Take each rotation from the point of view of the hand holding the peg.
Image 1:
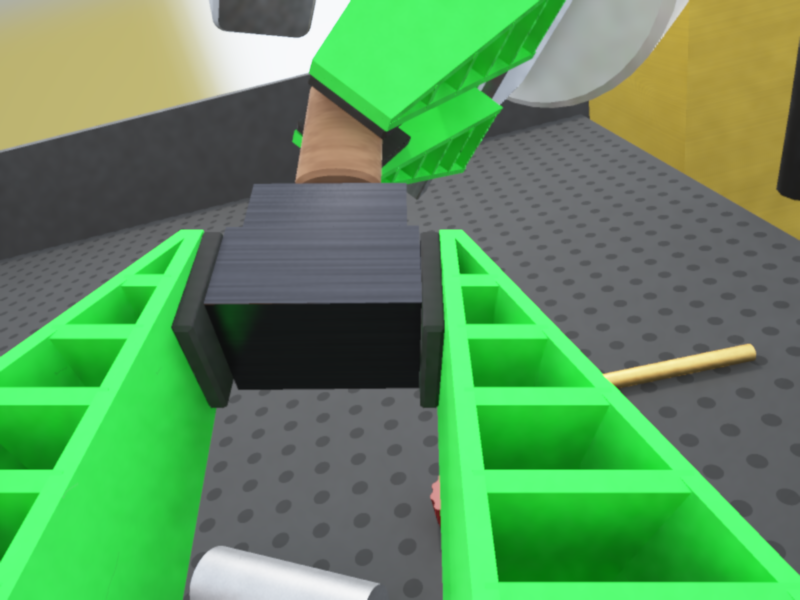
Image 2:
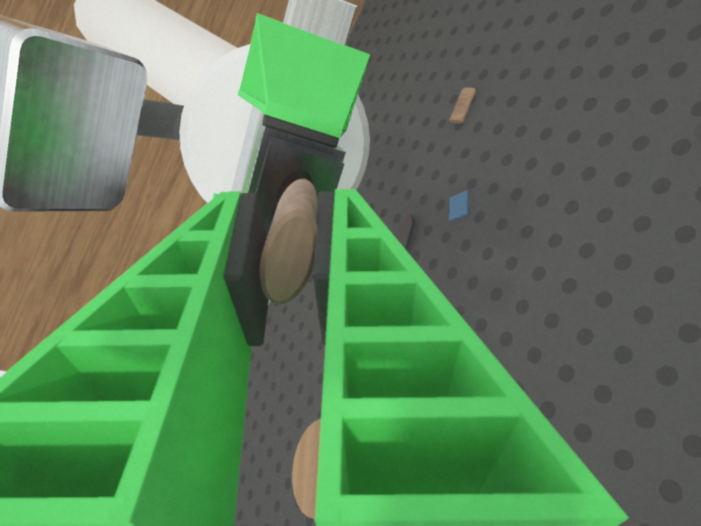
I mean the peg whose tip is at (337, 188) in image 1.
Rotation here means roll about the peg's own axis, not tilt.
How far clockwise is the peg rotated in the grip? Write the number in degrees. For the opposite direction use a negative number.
+18.9
